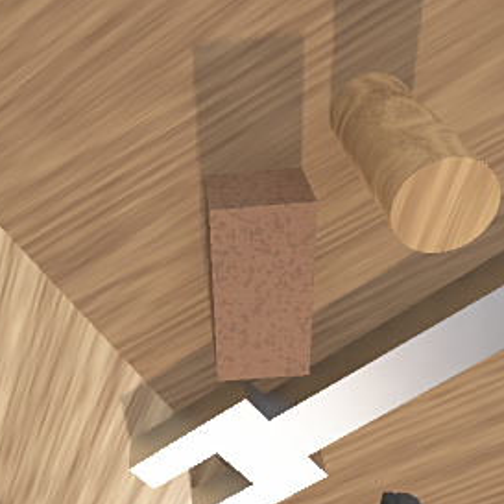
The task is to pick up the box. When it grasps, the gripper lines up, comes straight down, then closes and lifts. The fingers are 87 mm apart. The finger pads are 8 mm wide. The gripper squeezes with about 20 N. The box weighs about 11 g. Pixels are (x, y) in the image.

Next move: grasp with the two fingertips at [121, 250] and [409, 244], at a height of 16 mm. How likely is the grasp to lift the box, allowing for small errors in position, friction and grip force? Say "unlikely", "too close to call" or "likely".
likely
